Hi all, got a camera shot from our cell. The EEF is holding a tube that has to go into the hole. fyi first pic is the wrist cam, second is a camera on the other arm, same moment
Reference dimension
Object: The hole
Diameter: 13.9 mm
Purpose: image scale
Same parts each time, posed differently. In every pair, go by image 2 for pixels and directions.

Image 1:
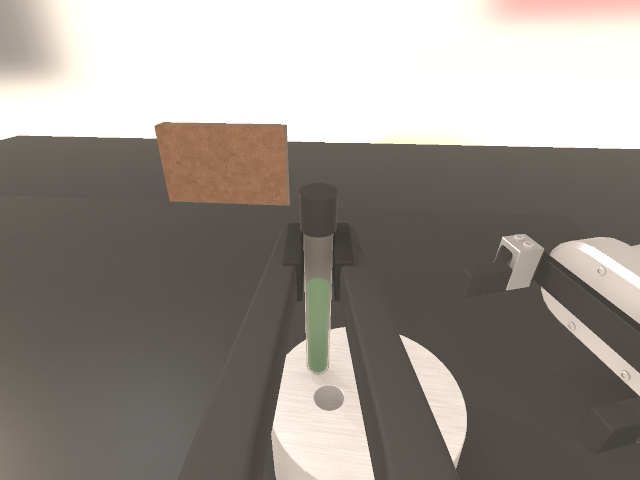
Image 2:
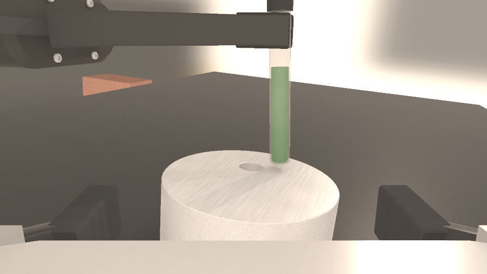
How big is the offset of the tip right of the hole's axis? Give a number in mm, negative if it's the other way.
16
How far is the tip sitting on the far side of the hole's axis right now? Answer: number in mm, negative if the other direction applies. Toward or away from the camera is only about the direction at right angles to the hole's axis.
3
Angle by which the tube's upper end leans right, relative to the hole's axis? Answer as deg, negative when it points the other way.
-6.5

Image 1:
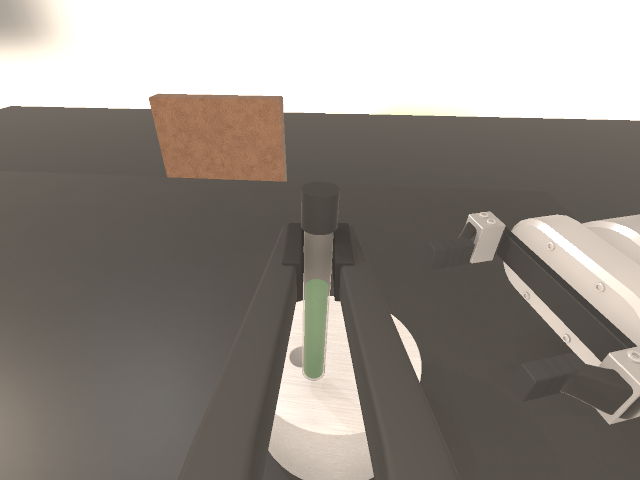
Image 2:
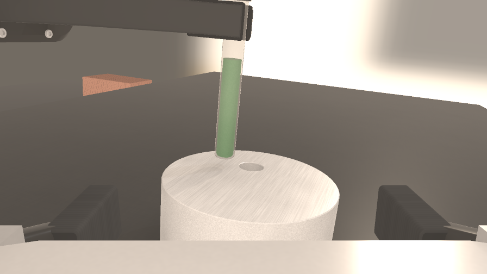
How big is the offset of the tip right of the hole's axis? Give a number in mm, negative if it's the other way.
-16
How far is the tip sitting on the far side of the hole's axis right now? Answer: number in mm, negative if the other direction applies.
-3
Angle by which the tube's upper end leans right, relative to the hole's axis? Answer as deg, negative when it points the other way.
0.4

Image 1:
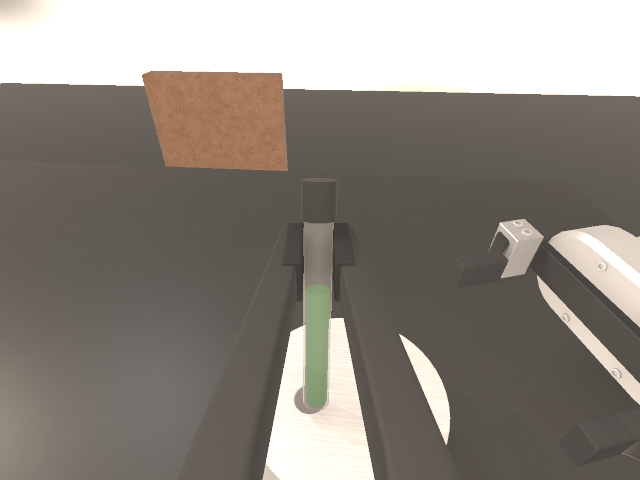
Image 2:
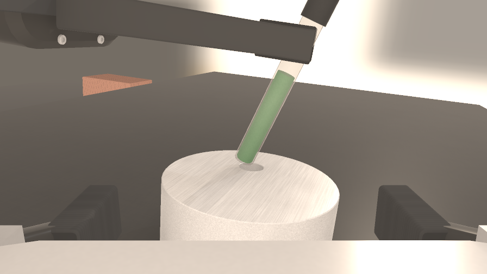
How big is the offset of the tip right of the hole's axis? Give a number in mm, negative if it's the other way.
-5
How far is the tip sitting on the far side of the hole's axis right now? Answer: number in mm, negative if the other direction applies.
-2
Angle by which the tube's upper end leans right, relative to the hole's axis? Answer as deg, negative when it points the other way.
19.5
